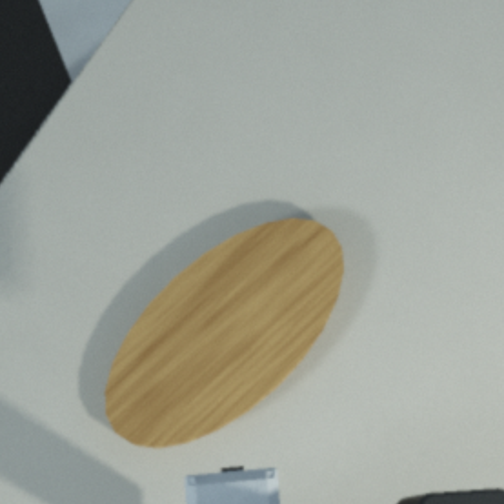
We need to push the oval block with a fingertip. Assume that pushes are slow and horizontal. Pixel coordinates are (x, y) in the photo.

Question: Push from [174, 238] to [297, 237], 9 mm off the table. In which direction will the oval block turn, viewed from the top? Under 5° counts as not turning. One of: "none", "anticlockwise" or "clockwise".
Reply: clockwise
